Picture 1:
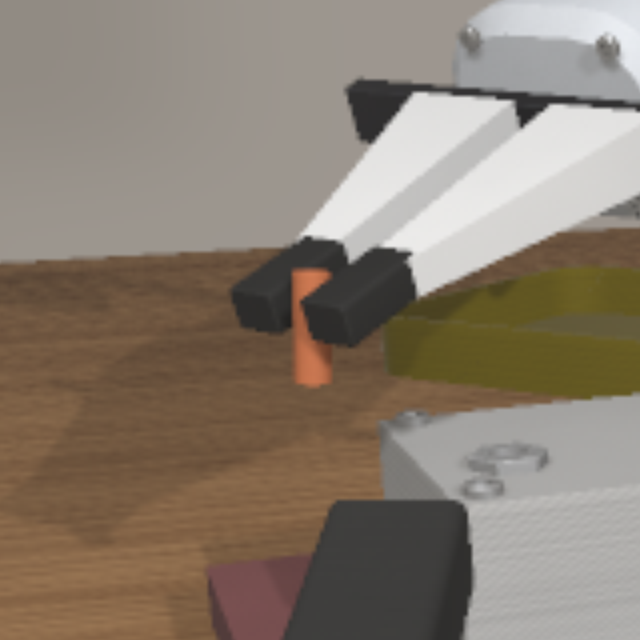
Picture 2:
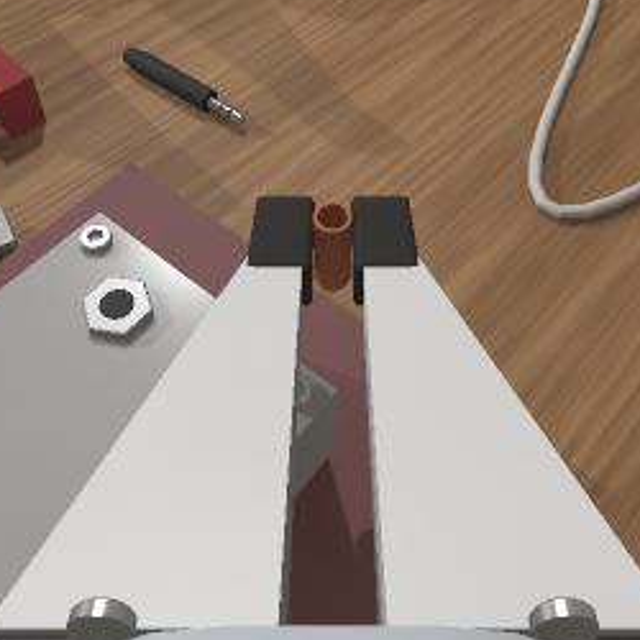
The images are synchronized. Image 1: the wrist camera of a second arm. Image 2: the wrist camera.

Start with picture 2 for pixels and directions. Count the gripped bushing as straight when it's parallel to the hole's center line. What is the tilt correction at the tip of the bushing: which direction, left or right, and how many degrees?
Left, 3.5°
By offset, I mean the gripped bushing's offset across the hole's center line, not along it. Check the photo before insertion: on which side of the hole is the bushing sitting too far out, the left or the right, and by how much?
The right, 40.9 mm
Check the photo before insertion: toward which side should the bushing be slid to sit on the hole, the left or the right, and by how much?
The left, 40.9 mm
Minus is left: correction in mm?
-40.9 mm
